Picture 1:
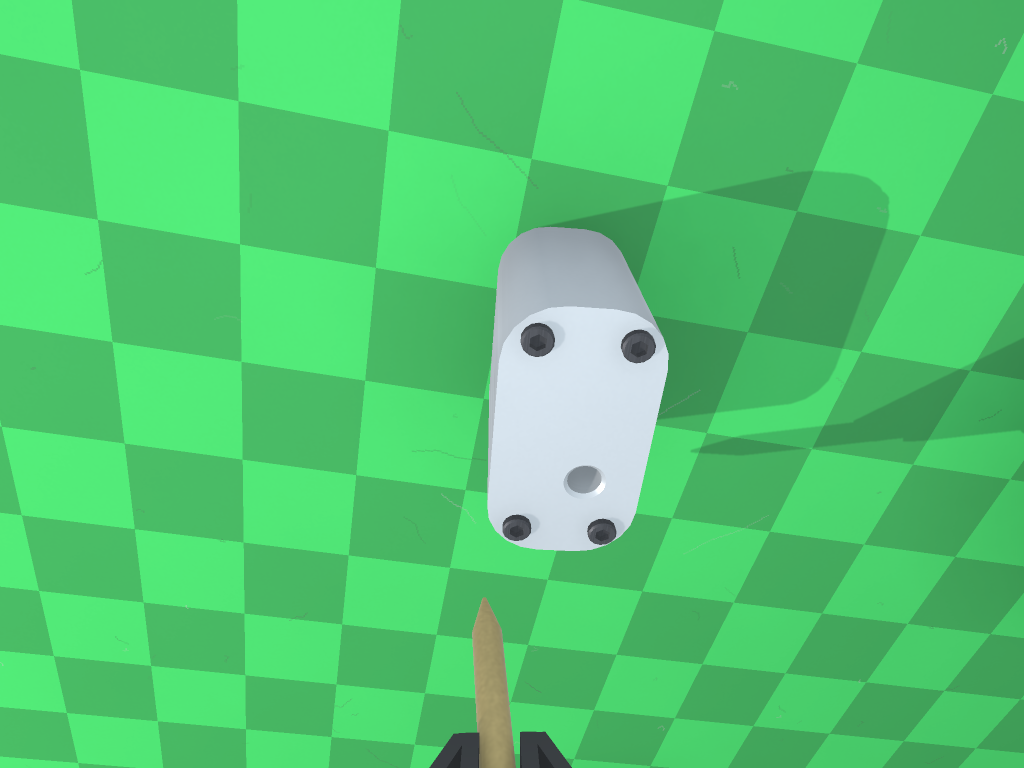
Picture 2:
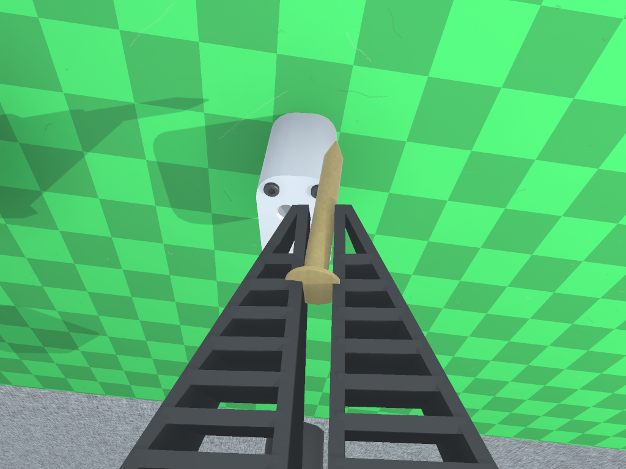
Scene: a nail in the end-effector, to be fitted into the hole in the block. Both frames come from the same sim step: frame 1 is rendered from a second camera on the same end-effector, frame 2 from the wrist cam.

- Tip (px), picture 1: [484, 598]
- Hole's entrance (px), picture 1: [584, 482]
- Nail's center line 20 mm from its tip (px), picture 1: [491, 690]
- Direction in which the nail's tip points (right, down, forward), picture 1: [-0.10, -0.48, 0.87]
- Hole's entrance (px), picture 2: [286, 212]
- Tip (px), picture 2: [336, 142]
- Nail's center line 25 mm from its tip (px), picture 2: [326, 199]
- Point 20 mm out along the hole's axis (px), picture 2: [279, 256]
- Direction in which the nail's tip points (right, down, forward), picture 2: [0.13, -0.73, 0.67]
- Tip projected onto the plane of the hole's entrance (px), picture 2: [336, 141]
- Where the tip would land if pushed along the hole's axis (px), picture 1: [484, 598]

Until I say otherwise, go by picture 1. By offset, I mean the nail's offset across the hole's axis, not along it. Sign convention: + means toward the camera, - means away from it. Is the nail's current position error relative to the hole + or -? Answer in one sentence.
The error is -.

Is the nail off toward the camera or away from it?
away

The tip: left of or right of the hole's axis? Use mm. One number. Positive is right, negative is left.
-19.5

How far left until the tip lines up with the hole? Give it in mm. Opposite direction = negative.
-19.5

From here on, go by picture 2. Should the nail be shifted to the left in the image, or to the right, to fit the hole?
It should be shifted to the left.

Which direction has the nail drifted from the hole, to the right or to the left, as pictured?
It has drifted to the right.
